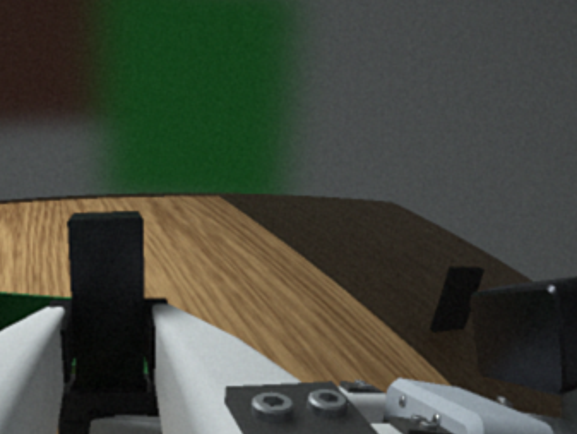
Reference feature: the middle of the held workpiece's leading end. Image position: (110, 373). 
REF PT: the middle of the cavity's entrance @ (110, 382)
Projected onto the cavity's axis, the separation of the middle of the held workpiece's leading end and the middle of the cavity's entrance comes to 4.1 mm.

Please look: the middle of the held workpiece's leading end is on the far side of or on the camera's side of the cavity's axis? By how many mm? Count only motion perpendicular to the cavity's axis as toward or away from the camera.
Can't tell exactly from this view: probably between 15.0 mm to the camera's side and 1.0 mm to the camera's side. I'd look again from closer, or from another side.
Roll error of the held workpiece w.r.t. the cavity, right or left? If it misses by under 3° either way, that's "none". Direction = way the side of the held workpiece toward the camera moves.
none
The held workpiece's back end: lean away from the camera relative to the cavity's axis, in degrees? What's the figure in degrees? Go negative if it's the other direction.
-15
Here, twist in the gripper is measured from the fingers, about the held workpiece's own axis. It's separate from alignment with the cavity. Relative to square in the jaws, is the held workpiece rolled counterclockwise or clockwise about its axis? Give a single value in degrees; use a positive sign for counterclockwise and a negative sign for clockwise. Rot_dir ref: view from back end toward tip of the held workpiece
0
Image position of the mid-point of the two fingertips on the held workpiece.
(109, 321)
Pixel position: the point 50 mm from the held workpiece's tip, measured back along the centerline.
(106, 234)
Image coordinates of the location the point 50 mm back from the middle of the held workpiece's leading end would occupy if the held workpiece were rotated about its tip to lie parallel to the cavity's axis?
(108, 233)
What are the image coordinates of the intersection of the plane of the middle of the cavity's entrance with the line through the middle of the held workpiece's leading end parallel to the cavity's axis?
(110, 384)
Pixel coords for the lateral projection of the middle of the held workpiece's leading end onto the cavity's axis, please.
(110, 371)
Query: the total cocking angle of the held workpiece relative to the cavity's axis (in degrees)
15°
